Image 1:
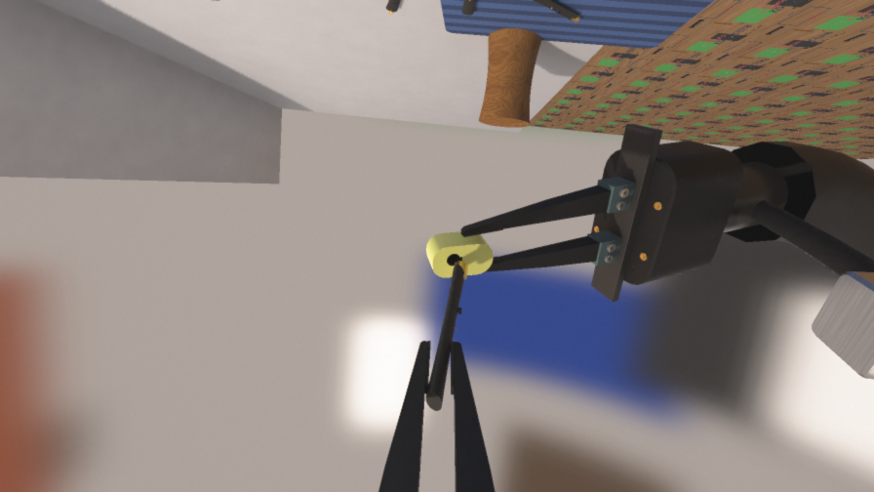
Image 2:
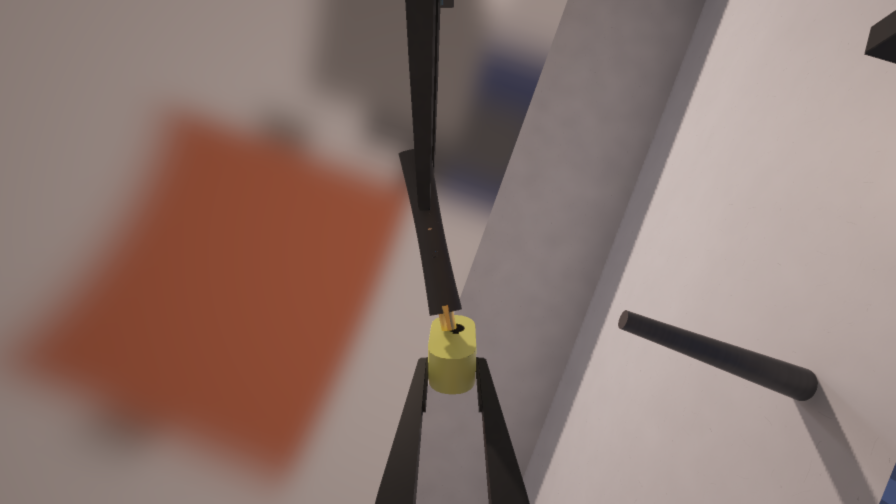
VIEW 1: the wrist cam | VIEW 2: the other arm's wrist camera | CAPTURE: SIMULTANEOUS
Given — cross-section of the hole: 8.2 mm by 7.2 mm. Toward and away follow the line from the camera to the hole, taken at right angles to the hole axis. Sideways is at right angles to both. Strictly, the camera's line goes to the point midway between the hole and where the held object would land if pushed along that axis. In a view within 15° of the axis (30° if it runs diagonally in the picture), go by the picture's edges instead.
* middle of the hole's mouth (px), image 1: (453, 259)
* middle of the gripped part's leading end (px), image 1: (460, 265)
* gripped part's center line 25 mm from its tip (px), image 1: (453, 300)
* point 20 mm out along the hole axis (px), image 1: (464, 280)
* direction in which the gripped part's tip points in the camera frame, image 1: [0.17, -0.63, 0.75]
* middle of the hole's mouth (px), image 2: (455, 328)
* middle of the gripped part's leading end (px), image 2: (449, 329)
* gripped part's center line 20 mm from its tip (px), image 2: (439, 281)
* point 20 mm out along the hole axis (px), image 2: (456, 284)
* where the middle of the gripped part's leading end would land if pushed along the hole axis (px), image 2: (449, 332)
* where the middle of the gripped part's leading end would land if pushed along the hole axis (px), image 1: (459, 263)
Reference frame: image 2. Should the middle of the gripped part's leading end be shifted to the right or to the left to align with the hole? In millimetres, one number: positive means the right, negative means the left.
+3
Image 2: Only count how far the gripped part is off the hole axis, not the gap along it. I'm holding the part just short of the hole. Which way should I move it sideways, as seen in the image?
Right.
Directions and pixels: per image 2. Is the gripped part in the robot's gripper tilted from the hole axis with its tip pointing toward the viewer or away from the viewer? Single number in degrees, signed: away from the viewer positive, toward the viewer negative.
-23
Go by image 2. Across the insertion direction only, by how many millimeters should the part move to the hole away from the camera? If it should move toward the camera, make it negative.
+3 mm
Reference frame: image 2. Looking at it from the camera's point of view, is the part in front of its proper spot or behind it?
front
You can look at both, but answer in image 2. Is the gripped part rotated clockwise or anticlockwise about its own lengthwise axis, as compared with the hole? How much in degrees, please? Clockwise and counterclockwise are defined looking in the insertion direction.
8° anticlockwise
